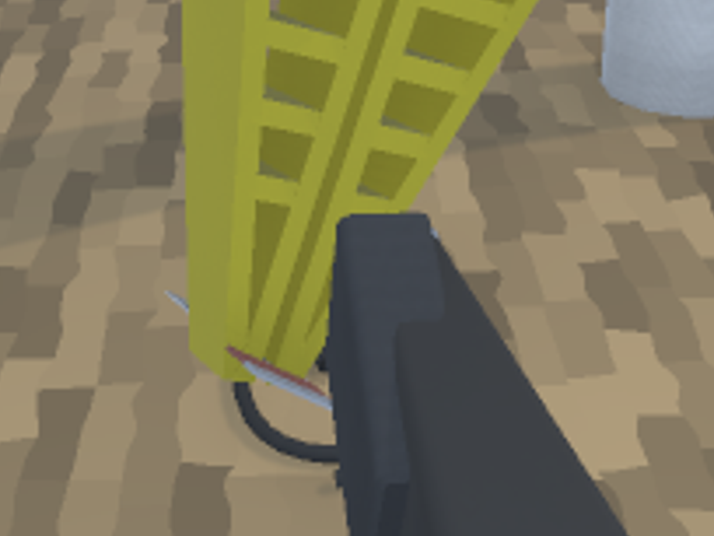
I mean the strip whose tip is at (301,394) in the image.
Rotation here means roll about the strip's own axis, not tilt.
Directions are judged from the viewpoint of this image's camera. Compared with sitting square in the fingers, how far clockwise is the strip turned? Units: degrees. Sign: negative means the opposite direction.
16
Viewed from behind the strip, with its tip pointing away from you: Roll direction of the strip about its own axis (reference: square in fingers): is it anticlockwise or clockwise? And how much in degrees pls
Anticlockwise, 16°
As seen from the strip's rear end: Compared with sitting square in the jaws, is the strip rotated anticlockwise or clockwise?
Anticlockwise
